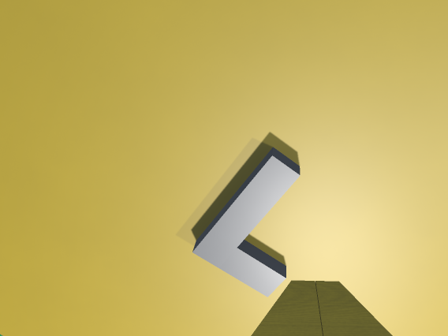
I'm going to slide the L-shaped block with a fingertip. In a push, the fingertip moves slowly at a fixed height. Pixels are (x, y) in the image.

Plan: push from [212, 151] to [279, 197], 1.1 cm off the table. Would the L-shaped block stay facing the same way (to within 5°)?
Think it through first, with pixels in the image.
In the image, it goes mostly right.
The center of mass is at [247, 229].
The push's line passes above the center of mass.
Pushing right, above the center of mass, turns it clockwise.
Answer: No.
